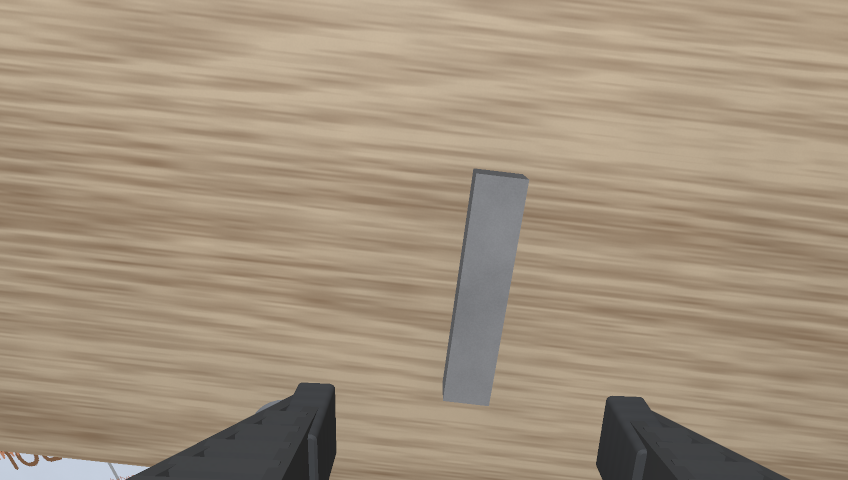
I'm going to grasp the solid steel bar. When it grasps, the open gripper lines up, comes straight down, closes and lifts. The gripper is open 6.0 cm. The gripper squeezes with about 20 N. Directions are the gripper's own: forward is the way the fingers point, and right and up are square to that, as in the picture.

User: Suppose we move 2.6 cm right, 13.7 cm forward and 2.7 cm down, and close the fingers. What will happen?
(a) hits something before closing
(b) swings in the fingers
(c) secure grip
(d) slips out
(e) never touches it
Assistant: c
